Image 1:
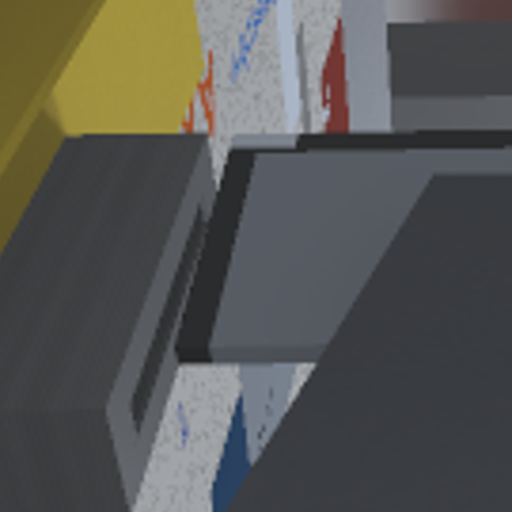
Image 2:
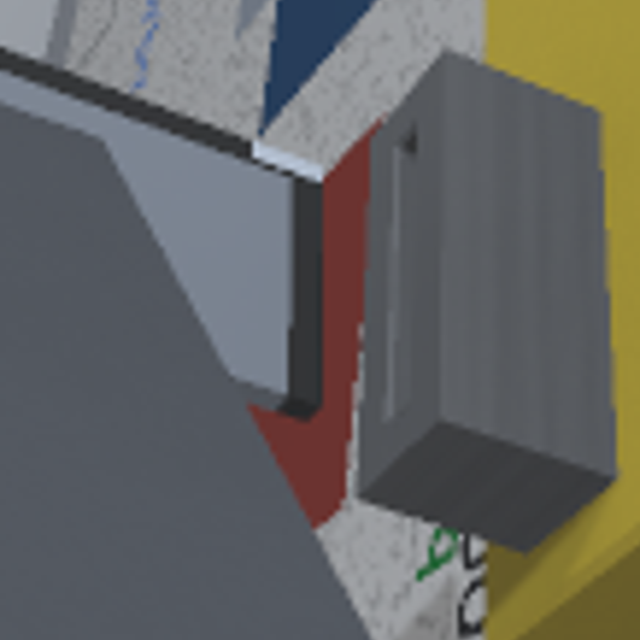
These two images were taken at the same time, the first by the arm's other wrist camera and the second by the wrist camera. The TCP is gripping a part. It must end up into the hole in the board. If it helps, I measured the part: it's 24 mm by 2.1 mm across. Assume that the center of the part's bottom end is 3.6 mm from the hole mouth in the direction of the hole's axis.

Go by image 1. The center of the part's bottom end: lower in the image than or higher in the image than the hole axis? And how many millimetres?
5 mm higher

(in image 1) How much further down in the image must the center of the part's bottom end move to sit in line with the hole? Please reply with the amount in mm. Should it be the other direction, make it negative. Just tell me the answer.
+5

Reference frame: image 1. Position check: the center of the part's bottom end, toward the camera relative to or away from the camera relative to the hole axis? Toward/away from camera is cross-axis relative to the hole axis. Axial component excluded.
toward

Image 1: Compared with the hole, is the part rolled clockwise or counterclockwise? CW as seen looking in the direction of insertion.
counterclockwise
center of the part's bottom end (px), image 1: (207, 239)
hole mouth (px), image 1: (174, 302)
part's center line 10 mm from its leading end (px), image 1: (324, 236)
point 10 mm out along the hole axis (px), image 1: (288, 299)
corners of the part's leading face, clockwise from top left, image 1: (232, 134), (235, 151), (177, 365), (172, 347)
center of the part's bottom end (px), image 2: (317, 289)
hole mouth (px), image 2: (402, 264)
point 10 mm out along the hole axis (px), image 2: (277, 219)
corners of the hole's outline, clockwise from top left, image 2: (415, 125), (407, 396), (387, 416), (396, 147)
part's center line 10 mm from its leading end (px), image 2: (194, 245)
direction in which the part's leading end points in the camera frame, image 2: [0.89, 0.32, 0.31]
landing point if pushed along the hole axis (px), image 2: (360, 304)
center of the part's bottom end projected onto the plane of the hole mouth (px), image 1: (164, 239)
